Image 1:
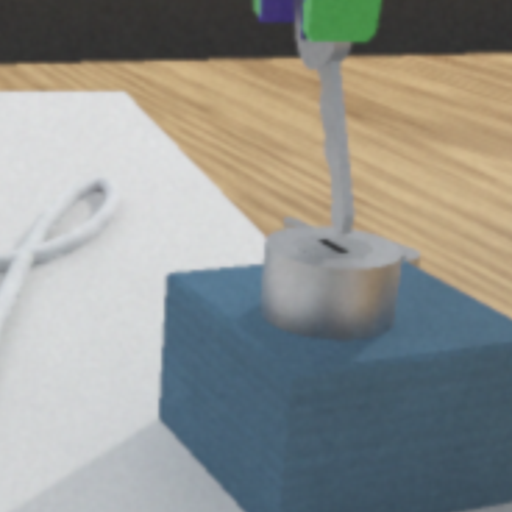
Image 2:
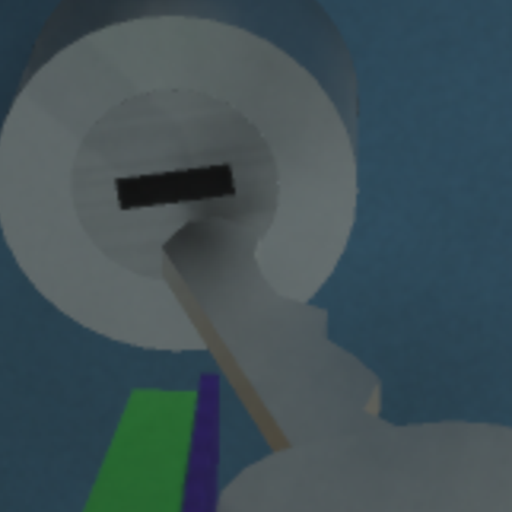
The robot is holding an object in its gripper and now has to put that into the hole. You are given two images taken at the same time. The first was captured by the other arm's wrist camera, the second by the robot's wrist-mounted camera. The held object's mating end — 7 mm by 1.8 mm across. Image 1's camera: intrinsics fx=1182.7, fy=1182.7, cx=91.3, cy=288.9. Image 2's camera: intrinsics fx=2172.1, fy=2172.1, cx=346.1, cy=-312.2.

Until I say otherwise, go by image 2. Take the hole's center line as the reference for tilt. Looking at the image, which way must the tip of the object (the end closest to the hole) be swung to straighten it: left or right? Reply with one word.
right

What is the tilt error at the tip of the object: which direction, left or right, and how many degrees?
Left, 20°

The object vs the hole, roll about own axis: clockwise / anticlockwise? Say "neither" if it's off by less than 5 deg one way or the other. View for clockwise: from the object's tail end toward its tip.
clockwise

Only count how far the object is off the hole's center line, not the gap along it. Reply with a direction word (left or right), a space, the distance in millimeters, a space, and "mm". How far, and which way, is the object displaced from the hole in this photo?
right 2.2 mm

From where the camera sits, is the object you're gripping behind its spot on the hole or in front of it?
Behind

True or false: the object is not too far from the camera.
False

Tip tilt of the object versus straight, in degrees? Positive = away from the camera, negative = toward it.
+7°

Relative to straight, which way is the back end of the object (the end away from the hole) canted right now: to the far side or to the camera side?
Camera side
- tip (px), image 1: x=343, y=234
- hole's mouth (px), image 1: x=333, y=246
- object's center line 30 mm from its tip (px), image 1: x=326, y=57
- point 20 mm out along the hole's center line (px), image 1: x=345, y=128
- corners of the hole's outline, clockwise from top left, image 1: x=316, y=240, x=327, y=239, x=350, y=252, x=339, y=253
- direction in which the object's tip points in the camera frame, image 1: [0.10, 1.00, 0.01]
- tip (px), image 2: x=203, y=233
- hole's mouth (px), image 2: x=175, y=186
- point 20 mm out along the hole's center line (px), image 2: x=141, y=357
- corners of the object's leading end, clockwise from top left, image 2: x=187, y=221, x=219, y=217, x=219, y=244, x=187, y=249
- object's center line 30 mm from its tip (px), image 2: x=374, y=475
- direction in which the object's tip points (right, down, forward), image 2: [-0.34, -0.16, 0.93]
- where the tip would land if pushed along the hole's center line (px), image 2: x=205, y=222
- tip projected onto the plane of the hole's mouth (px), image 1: x=342, y=242
